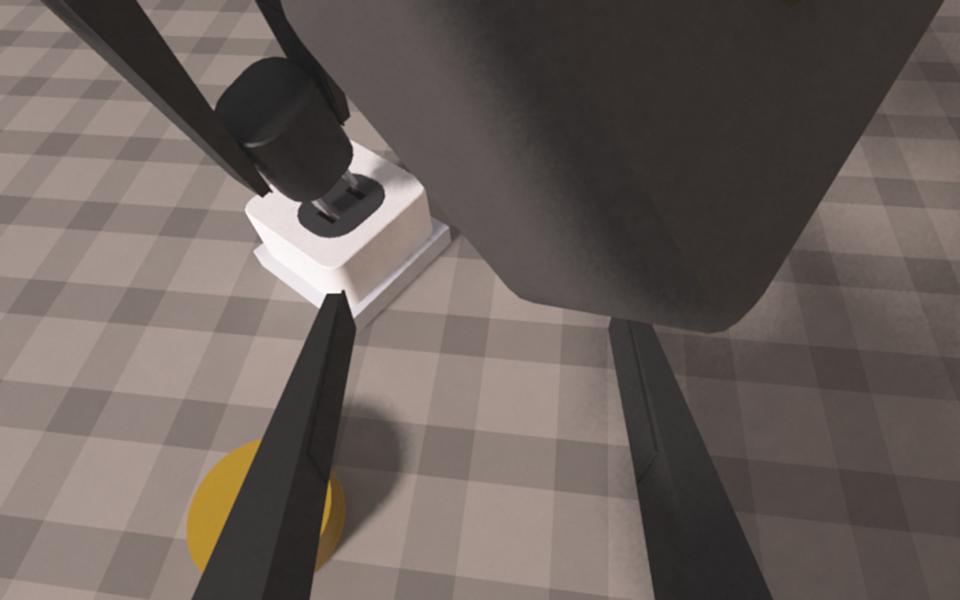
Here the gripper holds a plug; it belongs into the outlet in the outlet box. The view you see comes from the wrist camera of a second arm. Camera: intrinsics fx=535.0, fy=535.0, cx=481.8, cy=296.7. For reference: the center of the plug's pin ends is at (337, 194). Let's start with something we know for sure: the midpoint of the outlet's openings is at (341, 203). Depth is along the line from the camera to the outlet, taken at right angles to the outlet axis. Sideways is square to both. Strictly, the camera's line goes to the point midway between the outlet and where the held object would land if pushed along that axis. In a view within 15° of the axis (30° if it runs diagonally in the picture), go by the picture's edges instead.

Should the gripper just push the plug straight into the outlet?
Not yet. Swing the plug's tail end 10 degrees right and 13 degrees to the far side, pivoting on its tip. Then guide it straight in.
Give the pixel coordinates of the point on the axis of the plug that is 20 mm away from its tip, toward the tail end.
(311, 162)
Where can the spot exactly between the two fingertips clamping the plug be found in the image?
(294, 149)
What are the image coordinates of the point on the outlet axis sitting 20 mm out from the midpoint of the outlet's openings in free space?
(324, 157)
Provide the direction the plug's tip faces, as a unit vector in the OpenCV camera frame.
[0.11, 0.29, 0.95]
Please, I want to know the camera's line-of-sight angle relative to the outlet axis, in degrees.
46
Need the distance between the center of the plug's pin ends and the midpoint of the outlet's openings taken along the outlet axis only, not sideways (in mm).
4.1
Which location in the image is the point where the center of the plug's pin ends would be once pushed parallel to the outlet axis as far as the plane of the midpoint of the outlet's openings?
(340, 203)
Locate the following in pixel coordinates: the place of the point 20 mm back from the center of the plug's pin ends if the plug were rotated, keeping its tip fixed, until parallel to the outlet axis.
(318, 146)
